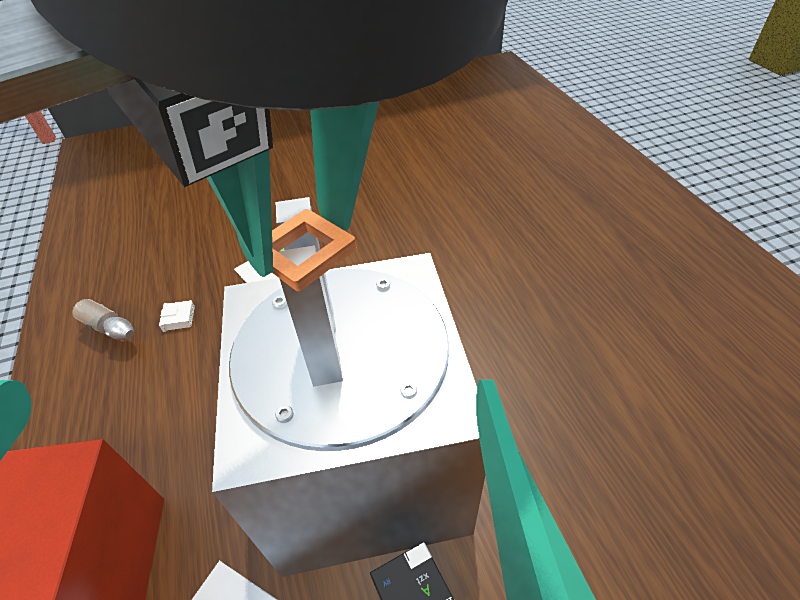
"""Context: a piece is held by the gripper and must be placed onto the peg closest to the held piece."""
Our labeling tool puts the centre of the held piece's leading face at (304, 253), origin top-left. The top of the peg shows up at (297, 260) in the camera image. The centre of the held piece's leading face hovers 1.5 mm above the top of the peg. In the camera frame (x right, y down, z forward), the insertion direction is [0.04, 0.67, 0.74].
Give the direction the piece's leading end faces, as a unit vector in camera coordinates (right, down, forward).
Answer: [0.08, 0.67, 0.74]

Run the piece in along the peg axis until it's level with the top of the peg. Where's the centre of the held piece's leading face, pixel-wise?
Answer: (305, 257)

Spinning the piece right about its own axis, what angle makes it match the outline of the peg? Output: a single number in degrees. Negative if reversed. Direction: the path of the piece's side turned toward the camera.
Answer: -36

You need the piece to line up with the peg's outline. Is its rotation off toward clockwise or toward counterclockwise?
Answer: It's off toward counterclockwise.

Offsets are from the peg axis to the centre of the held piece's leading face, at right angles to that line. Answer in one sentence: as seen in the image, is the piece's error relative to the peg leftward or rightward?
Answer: Its error is rightward.

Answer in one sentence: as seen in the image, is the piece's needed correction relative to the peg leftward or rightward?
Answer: Its needed correction is leftward.

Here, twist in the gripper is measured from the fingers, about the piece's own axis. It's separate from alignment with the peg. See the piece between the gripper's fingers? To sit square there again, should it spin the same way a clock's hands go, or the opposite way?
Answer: It should spin the same way as a clock's hands, by 6°.

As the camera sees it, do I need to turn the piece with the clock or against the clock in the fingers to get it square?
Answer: with

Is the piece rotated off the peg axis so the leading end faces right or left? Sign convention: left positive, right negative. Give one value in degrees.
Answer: -2

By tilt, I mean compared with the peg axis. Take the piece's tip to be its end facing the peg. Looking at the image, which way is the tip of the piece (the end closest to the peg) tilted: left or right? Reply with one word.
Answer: right

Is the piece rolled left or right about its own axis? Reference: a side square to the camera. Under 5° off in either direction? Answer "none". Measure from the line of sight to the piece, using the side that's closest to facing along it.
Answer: Right

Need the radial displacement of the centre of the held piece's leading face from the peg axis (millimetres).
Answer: 2.6
